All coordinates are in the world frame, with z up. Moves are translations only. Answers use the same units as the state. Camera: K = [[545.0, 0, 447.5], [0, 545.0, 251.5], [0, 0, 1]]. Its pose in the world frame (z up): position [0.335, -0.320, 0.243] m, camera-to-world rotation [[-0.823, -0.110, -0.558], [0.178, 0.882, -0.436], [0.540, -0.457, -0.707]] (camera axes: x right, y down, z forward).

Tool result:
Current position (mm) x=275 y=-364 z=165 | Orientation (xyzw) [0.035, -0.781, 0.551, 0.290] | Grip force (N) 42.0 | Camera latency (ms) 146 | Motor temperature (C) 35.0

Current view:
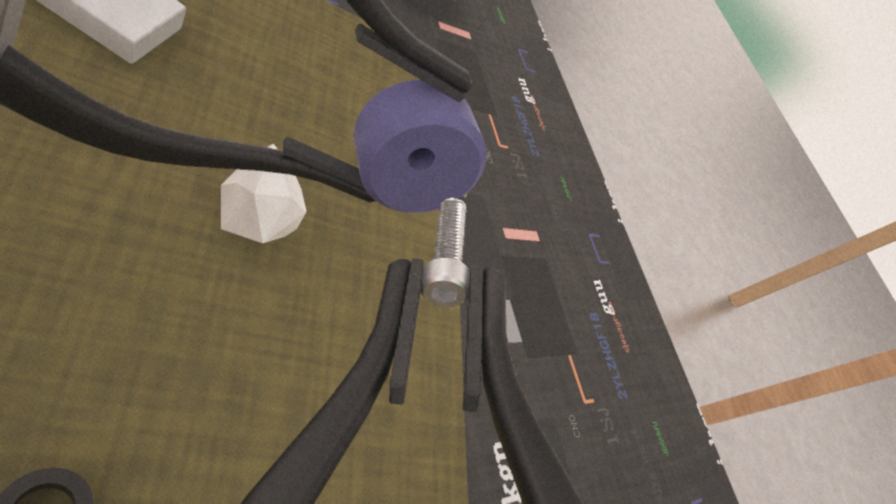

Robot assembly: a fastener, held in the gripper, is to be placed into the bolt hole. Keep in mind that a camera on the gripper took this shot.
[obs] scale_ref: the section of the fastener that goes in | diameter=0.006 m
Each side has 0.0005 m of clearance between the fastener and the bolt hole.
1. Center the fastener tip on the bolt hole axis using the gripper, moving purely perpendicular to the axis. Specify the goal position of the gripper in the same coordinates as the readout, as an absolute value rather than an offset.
x=276 y=-363 z=161
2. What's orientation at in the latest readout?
[0.035, -0.781, 0.551, 0.290]
